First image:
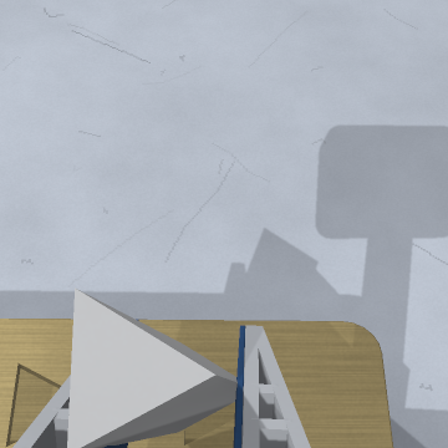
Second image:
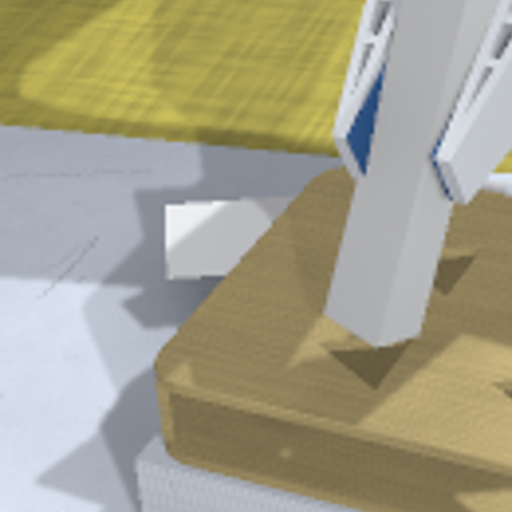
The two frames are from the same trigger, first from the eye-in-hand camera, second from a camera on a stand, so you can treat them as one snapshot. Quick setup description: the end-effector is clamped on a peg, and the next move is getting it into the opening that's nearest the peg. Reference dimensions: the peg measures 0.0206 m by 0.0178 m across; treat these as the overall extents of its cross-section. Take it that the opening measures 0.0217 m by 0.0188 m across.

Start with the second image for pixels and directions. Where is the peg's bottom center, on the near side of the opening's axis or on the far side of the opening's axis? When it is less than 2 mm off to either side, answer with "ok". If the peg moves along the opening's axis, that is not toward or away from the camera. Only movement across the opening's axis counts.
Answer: ok
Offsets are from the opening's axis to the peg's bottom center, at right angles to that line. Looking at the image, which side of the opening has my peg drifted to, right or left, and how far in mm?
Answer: Right, 1 mm
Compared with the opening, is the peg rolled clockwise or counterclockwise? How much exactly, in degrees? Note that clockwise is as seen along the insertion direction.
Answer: 3.3° clockwise
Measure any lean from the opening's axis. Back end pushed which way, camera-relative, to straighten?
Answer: Toward the camera.
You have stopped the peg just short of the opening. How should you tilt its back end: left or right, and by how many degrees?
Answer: Left, 17.5°
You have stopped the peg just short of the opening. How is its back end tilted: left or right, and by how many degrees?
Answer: Right, 17.5°
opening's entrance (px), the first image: [211, 403]
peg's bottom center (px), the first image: [205, 388]
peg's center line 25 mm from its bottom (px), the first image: [190, 385]
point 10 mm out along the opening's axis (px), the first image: [211, 383]
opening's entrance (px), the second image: [370, 354]
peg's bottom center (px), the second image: [373, 332]
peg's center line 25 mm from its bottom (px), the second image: [402, 217]
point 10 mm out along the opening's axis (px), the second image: [367, 315]
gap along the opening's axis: 6 mm
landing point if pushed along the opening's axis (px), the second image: [374, 357]
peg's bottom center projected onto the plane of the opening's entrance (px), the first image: [205, 400]
